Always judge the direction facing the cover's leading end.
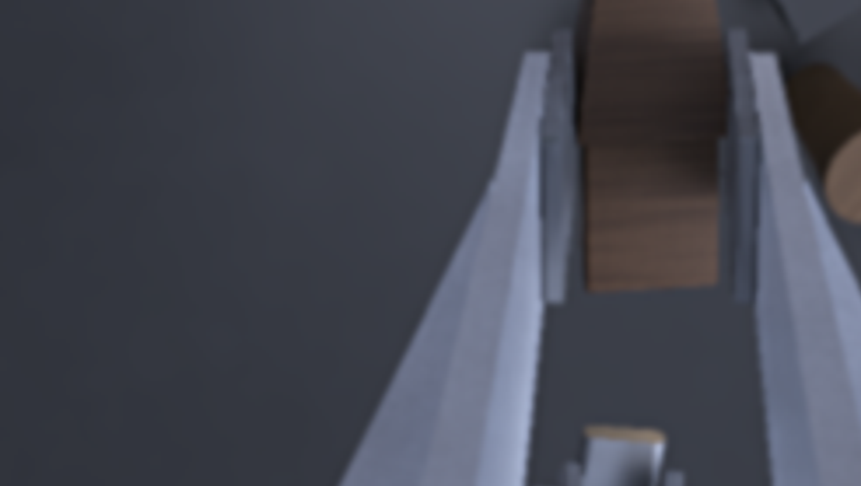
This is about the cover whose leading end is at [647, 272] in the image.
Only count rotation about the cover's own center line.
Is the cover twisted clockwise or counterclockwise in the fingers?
Clockwise
